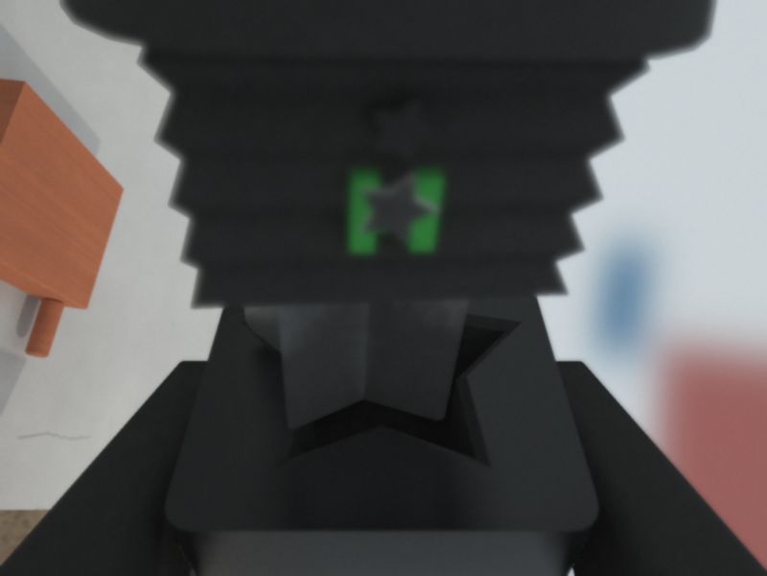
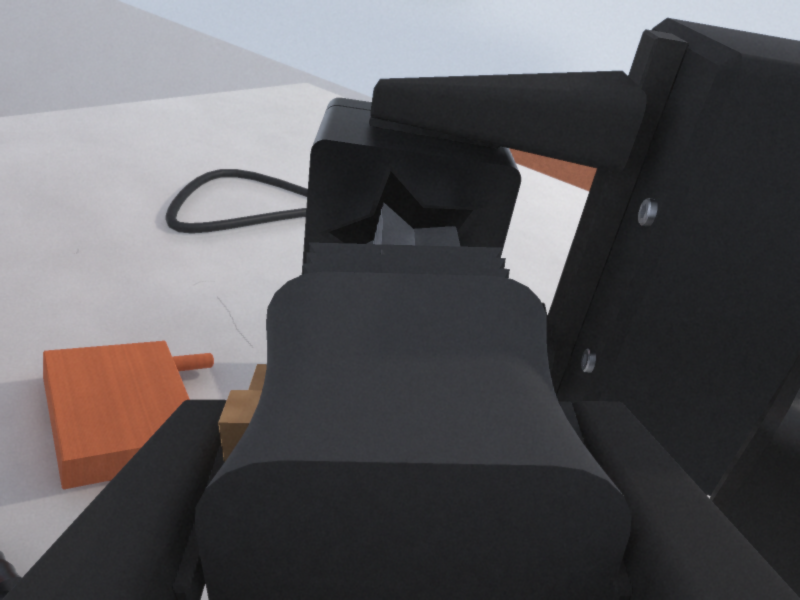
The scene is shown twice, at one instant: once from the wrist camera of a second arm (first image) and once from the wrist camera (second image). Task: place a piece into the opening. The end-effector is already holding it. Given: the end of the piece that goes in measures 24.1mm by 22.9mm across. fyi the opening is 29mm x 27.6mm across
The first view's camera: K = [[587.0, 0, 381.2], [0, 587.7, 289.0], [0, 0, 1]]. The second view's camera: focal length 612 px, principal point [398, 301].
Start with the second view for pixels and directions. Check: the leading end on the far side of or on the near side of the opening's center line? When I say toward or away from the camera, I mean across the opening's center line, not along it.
far side

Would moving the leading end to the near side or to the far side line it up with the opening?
near side

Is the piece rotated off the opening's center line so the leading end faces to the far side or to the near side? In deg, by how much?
far side, 3°

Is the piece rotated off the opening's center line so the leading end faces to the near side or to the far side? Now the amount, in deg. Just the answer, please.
far side, 3°

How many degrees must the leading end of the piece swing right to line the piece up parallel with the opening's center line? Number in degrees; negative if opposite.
1

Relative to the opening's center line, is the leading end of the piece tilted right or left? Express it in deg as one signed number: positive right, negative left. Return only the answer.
-1

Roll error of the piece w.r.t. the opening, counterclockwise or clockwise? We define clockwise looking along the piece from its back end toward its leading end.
counterclockwise

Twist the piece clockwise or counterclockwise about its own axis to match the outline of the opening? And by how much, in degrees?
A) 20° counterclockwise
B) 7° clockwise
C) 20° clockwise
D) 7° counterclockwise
B

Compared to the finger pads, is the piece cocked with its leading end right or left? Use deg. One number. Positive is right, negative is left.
-1
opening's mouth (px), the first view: [381, 355]
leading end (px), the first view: [357, 350]
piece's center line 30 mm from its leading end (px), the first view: [369, 79]
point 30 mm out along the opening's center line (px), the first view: [381, 88]
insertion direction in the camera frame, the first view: [0.00, 0.75, 0.66]
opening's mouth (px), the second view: [404, 244]
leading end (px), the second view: [401, 257]
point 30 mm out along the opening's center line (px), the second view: [404, 331]
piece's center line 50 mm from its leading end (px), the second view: [406, 422]
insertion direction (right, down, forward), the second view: [0.01, -0.54, 0.84]
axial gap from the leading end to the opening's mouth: 0.8 mm
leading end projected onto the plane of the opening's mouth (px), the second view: [401, 255]
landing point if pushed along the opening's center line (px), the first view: [358, 355]
